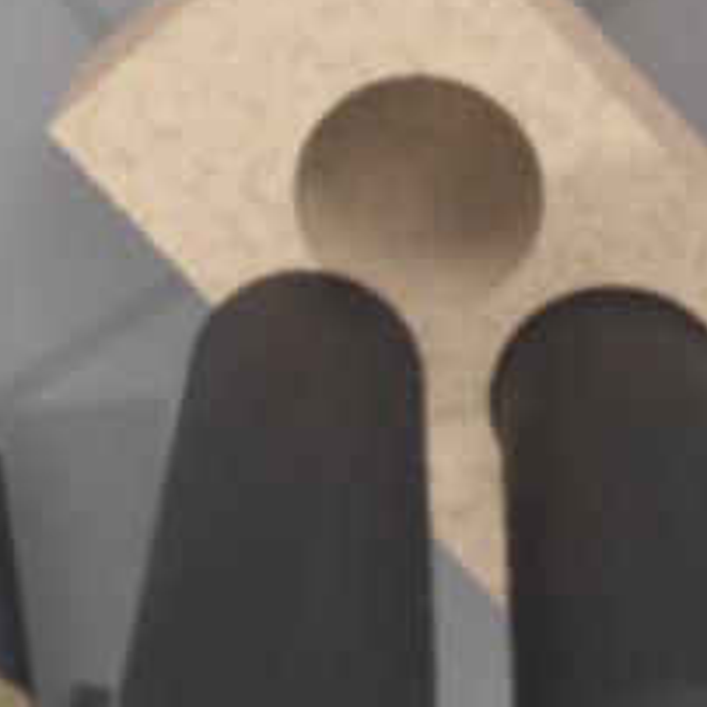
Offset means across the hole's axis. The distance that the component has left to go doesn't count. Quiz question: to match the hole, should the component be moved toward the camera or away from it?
Toward it
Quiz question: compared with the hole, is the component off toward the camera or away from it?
Away from it
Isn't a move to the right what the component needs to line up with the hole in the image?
Yes
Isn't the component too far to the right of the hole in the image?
No
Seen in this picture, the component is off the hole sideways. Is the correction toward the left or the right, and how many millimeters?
Toward the right, 7.7 mm
